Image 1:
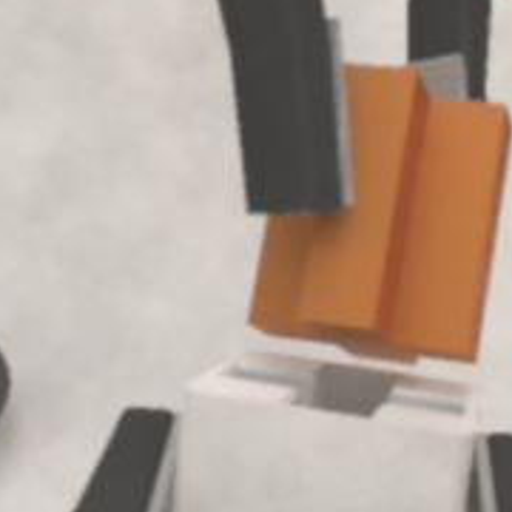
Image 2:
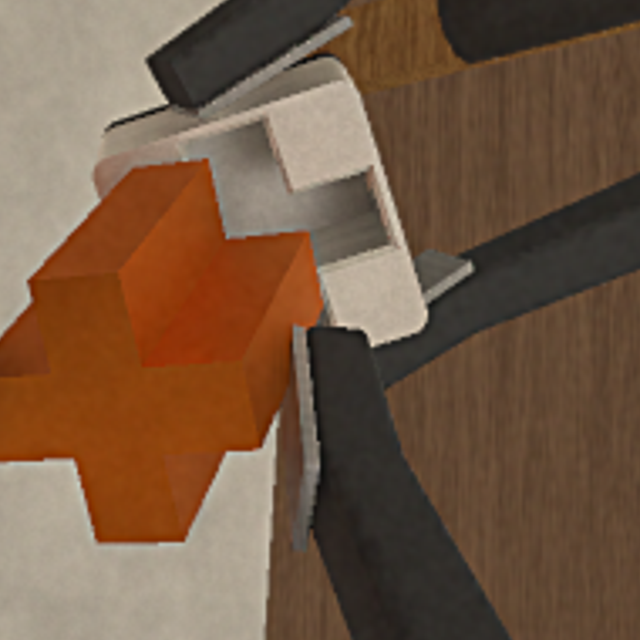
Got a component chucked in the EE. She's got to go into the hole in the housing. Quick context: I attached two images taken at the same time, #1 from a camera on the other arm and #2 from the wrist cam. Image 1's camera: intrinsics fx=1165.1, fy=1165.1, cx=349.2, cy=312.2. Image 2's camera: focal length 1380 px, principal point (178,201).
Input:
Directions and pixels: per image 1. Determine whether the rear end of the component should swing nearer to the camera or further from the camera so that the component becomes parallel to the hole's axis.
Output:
Nearer

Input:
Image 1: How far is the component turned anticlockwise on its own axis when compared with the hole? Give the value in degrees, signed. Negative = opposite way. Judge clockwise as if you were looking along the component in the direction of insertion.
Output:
-7

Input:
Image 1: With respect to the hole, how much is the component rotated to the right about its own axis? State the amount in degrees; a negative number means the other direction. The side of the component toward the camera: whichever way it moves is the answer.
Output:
-7

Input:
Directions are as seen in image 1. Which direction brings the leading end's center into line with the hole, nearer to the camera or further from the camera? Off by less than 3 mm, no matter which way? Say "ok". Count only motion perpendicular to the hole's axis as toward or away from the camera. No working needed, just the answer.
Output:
Nearer

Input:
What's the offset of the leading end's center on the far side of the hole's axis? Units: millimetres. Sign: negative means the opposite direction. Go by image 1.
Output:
11.0

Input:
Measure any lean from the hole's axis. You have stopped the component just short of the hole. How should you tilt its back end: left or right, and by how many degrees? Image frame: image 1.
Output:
Left, 2°

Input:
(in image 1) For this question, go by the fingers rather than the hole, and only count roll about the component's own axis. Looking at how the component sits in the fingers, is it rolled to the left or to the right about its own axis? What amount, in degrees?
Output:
Right, 17°

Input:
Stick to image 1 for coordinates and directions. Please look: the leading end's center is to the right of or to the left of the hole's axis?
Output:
Right

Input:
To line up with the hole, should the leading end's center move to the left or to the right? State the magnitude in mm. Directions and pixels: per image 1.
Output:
Left, 1.6 mm
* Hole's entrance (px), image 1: (346,387)
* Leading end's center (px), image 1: (362,344)
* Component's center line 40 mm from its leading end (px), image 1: (399,125)
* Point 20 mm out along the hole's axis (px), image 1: (362,267)
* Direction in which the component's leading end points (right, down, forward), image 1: [-0.17, 0.97, -0.15]
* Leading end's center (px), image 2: (196,279)
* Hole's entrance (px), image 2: (262,247)
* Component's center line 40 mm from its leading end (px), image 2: (115,402)
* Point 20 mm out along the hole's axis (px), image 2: (268,289)
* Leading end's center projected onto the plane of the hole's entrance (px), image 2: (196,267)
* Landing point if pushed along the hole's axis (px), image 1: (357,376)
